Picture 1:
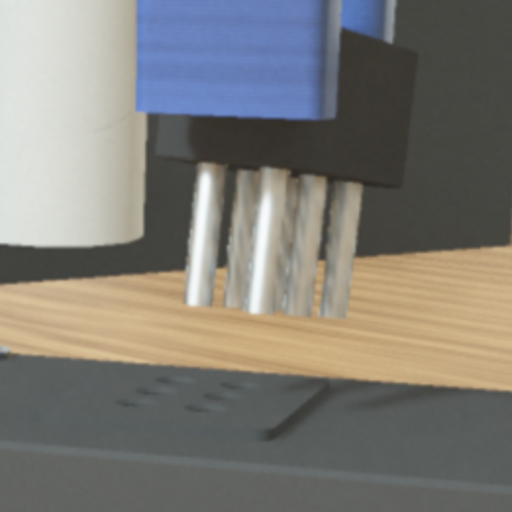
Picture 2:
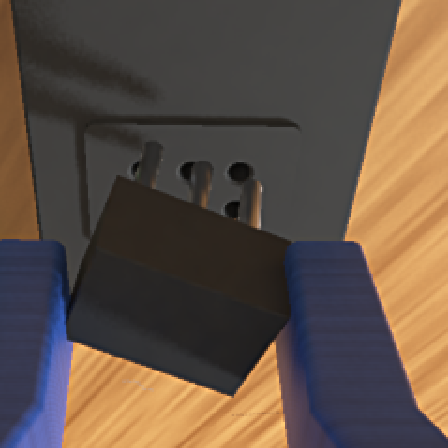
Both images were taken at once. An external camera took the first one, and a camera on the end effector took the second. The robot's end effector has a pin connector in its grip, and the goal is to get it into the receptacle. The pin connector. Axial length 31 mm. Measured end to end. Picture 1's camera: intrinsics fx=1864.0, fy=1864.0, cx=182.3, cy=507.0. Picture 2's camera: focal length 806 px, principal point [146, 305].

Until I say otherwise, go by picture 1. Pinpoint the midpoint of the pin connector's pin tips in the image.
[266, 311]

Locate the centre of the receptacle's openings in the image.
[190, 393]

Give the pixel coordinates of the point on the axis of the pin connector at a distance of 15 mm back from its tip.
[281, 176]

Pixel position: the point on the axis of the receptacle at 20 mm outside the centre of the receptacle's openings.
[196, 217]

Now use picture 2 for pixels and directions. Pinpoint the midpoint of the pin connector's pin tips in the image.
[192, 188]

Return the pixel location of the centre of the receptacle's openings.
[190, 192]

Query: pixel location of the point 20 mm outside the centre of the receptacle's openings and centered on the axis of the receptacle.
[192, 273]

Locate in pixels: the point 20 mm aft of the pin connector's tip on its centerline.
[178, 273]

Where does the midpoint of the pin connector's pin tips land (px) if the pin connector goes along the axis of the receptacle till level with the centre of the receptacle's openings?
[191, 150]

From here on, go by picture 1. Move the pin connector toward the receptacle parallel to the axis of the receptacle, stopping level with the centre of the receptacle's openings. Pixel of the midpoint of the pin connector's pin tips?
[262, 399]

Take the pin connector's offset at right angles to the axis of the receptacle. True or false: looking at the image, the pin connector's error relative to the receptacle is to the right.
True

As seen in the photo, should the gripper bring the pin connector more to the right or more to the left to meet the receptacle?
It should bring it more to the left.

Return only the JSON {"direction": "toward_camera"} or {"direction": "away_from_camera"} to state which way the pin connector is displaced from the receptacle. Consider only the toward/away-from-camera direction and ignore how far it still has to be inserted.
{"direction": "toward_camera"}

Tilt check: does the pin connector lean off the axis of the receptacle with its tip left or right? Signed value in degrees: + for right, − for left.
-4

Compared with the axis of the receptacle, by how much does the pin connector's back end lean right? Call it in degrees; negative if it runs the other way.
4

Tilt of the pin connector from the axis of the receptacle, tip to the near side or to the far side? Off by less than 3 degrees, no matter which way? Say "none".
Near side

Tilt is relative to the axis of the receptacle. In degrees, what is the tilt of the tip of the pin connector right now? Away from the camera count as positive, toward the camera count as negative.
-6°

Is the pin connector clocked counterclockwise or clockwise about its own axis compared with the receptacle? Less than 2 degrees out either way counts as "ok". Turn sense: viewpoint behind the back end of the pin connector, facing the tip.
Clockwise

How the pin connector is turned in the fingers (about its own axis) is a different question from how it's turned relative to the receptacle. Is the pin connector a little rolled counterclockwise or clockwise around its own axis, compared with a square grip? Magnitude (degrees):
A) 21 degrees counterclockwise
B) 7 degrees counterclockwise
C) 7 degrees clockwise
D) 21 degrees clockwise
D

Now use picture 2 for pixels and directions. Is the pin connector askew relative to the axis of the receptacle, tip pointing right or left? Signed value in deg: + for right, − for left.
6
